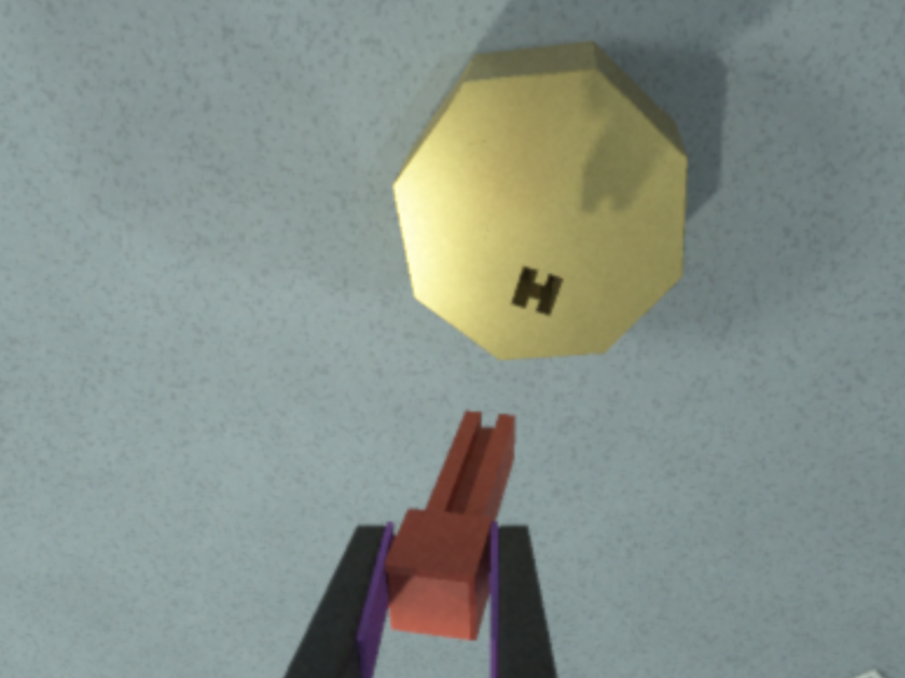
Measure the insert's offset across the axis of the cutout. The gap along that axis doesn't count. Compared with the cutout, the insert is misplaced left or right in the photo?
Left
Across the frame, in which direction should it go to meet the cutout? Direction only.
right
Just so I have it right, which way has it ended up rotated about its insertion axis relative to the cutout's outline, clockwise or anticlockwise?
Anticlockwise
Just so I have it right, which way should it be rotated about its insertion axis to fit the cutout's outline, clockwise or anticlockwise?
Clockwise
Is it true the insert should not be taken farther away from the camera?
Yes
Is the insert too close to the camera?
No.
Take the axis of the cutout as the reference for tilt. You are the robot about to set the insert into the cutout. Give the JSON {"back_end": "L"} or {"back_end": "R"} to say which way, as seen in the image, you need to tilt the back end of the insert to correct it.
{"back_end": "R"}
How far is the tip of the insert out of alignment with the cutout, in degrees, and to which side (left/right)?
6.5 degrees, right
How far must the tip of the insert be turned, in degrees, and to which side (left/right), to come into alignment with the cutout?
6.5 degrees, left
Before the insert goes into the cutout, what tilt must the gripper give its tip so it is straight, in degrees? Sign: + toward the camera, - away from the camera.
+1.5°
